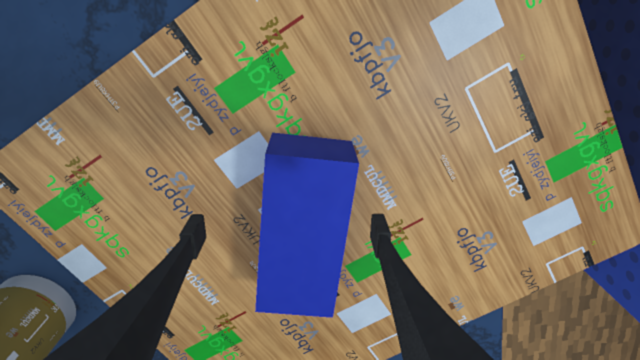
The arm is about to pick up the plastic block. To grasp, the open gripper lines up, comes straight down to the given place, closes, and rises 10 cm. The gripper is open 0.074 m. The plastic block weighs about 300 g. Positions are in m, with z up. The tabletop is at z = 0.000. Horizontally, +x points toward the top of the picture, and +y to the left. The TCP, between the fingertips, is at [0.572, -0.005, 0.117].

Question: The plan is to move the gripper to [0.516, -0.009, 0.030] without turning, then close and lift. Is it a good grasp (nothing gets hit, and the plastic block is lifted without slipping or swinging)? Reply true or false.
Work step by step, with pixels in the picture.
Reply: Open fingertips: [252, 230] and [354, 230]
Their height above the table: 0.030 m
Way in: clear.
The fingers overlap it by 0.016 m from their tips.
Width at the pads: 0.059 m
Once gripped, the pads press on it about 5° from head-on.
Weight: about 300 g
Center of mass: [303, 227], 0.002 m horizontally from the middle of where it's gripped
The pads can hold that.
Answer: true

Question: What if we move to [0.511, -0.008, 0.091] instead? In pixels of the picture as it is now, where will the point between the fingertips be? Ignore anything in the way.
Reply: [299, 293]

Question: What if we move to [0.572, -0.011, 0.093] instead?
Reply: [303, 201]
